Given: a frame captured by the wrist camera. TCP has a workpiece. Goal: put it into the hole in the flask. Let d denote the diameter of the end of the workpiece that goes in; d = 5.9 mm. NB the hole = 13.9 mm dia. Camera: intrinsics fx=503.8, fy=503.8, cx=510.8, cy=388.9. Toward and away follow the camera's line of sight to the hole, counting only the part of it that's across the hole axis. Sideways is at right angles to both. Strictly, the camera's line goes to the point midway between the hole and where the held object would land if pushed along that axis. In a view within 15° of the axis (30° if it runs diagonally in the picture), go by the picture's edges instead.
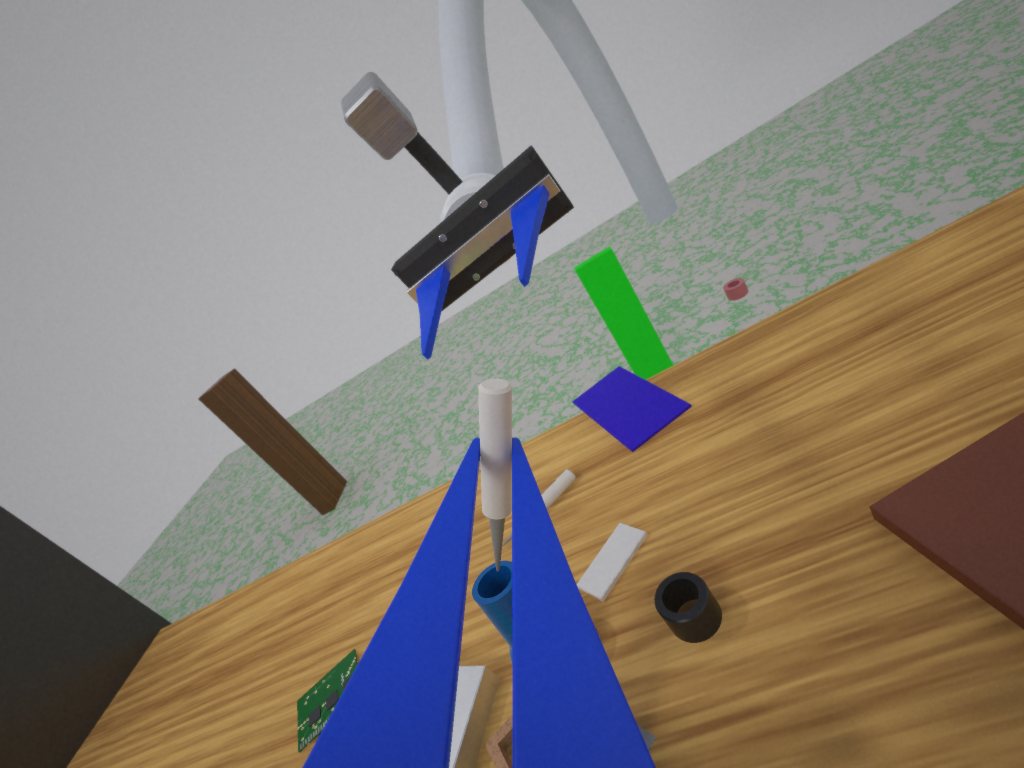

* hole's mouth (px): (494, 581)
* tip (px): (497, 570)
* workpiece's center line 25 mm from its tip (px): (497, 514)
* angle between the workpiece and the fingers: 90°
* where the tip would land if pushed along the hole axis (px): (501, 575)
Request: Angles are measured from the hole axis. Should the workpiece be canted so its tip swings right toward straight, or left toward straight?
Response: Right
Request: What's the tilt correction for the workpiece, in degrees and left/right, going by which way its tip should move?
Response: 24° right
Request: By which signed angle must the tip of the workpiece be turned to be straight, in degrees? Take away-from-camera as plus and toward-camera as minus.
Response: -15°
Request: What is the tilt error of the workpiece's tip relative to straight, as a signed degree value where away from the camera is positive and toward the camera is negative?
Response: +15°
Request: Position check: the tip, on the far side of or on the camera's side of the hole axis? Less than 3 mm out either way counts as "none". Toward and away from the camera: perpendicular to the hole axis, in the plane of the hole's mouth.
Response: none
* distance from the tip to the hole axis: 3.3 mm
